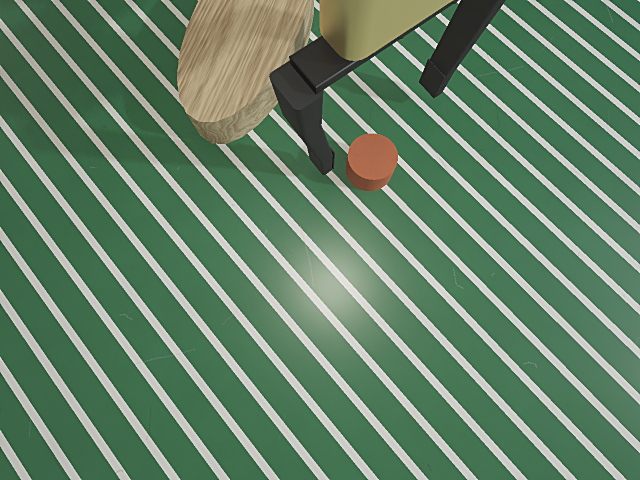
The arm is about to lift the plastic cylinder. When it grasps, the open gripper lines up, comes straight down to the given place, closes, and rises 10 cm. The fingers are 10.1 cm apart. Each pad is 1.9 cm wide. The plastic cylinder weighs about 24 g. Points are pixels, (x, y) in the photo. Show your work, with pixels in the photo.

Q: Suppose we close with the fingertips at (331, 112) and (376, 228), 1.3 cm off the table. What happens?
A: Way in: clear.
The fingers overlap it by 1.1 cm from their tips.
Width at the pads: 3.5 cm
Once gripped, the pads press on it about 15° from head-on.
Weight: about 24 g
Center of mass: (370, 163), 1.3 cm horizontally from the middle of where it's gripped
The pads can hold that.
Answer: It's held firmly, and lifts cleanly.
